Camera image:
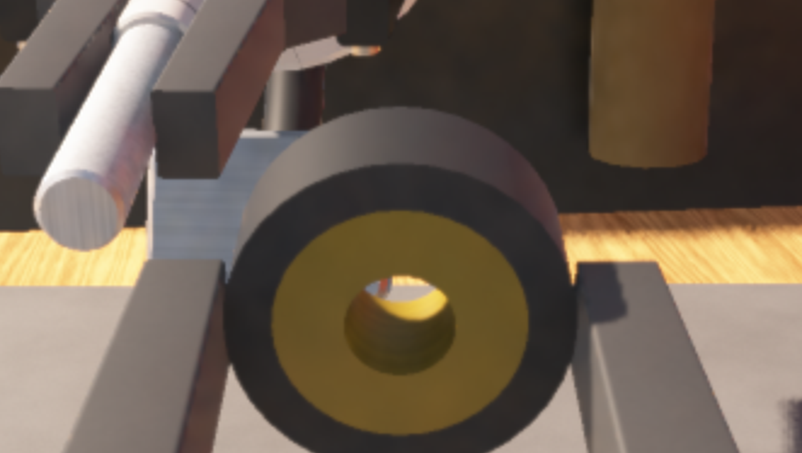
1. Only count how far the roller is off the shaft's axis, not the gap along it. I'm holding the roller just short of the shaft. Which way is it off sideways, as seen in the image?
Right.
